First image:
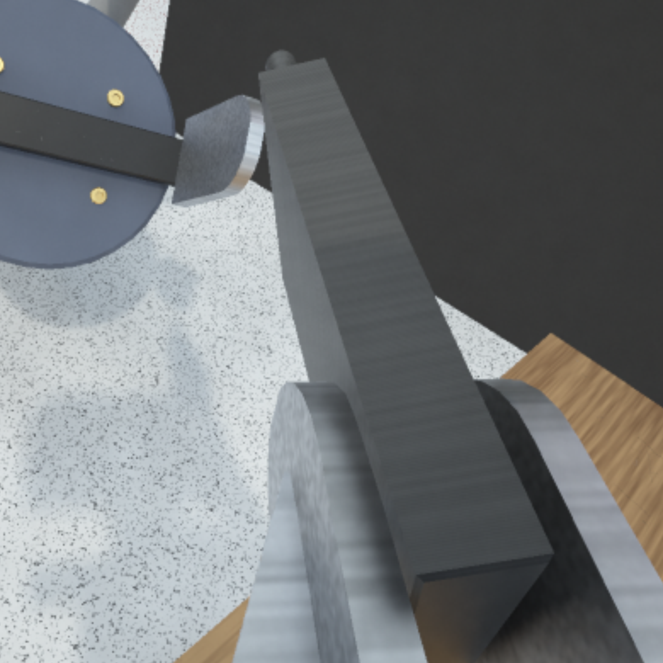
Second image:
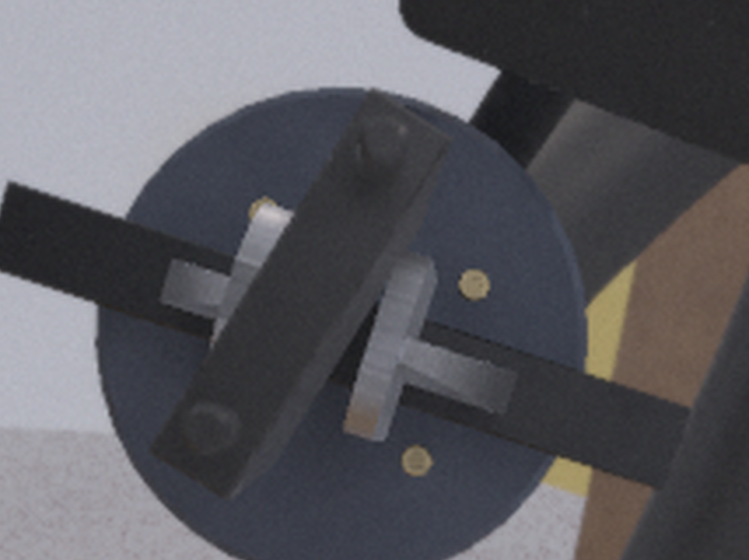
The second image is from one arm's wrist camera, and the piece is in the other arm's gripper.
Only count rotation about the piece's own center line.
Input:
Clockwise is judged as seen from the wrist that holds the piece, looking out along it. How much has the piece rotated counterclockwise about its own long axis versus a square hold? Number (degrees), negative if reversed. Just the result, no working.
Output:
14
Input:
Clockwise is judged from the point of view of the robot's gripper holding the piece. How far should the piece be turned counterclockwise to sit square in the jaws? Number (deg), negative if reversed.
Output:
-14
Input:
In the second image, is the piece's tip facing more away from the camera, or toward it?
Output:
Toward
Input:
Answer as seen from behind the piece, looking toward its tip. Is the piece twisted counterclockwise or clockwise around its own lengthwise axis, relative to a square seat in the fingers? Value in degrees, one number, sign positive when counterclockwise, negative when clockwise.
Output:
14
